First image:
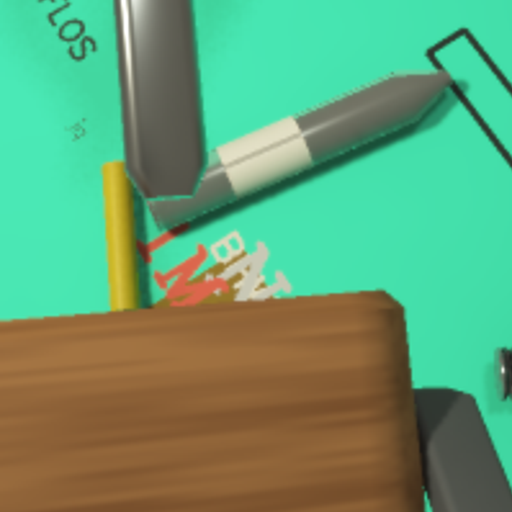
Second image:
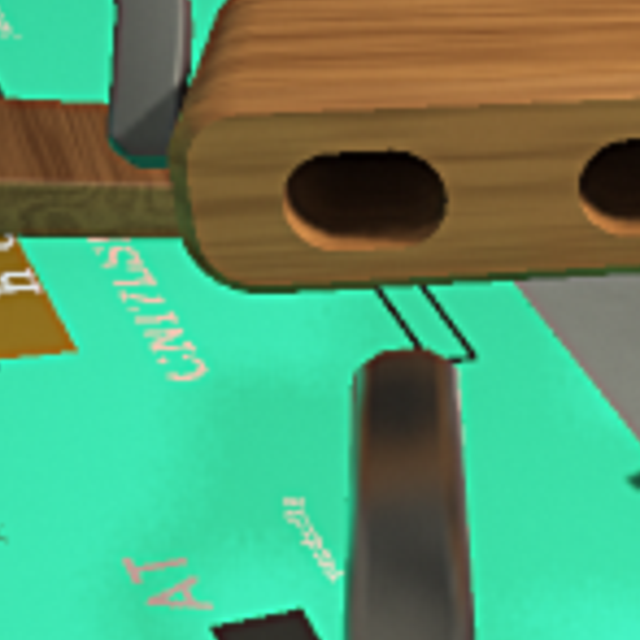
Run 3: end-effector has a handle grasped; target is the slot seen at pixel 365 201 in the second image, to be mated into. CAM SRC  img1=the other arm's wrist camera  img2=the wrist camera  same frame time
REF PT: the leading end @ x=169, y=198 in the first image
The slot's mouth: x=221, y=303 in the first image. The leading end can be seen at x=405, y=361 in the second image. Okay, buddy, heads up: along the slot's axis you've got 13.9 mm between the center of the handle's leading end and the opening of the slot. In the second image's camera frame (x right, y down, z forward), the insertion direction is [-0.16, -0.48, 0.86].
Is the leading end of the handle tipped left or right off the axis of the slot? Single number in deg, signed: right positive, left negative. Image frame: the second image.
-1.4
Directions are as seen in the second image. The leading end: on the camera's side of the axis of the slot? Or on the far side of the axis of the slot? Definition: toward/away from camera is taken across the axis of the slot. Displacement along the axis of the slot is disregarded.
Far side
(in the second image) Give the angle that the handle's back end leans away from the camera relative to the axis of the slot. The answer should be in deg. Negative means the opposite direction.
+1.4
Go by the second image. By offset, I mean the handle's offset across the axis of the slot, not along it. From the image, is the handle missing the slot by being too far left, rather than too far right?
No
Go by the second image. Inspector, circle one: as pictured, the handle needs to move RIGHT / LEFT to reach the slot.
Left
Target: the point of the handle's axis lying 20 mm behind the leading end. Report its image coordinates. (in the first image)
x=157, y=50
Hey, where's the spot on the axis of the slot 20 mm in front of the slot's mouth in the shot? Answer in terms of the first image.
x=209, y=134
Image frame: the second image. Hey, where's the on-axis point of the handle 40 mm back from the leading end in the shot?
x=408, y=580
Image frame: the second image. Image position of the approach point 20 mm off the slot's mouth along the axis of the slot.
x=358, y=278
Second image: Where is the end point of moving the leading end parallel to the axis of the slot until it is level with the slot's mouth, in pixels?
x=407, y=304
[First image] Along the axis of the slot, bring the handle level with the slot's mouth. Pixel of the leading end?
x=175, y=307
